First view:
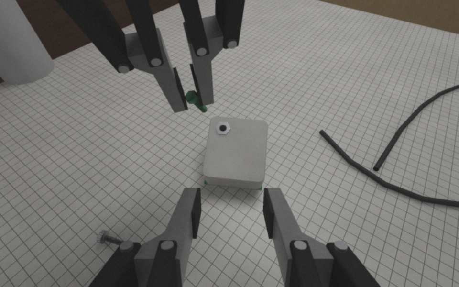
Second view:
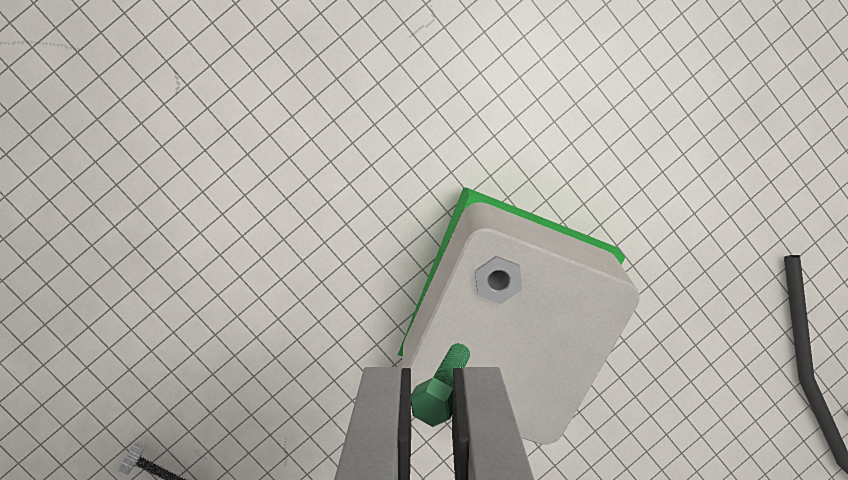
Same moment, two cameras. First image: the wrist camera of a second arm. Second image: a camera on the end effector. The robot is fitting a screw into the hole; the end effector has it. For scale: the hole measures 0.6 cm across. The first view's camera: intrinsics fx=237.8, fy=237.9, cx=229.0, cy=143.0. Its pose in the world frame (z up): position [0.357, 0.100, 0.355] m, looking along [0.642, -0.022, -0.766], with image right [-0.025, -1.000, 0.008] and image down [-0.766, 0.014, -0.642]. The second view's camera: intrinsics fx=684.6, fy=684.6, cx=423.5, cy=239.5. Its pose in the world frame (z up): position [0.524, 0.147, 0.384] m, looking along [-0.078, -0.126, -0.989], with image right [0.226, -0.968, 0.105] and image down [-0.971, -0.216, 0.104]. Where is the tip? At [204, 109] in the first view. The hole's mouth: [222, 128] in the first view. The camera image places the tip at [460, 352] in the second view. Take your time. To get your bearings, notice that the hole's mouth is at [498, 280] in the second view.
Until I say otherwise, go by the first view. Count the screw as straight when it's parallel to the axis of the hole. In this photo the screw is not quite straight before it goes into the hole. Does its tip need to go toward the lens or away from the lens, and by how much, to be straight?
Toward the lens, 3°
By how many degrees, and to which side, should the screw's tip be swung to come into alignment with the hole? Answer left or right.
18 degrees, left
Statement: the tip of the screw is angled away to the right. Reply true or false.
true
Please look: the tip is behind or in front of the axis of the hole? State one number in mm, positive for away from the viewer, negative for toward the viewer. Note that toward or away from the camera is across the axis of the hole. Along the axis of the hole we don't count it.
-2.0
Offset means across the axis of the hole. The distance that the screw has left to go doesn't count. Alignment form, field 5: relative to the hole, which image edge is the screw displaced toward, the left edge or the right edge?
Left edge
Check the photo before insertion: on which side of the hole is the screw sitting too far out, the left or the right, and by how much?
The left, 12.3 mm
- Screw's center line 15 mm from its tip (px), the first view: [195, 100]
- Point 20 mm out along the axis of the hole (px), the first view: [221, 116]
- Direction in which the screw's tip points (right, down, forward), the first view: [0.33, 0.29, 0.90]
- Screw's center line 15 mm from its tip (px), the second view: [440, 388]
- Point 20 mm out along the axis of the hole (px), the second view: [507, 314]
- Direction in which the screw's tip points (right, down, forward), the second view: [0.32, -0.35, 0.88]
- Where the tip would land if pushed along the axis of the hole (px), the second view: [453, 283]
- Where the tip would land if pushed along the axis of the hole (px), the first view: [209, 132]
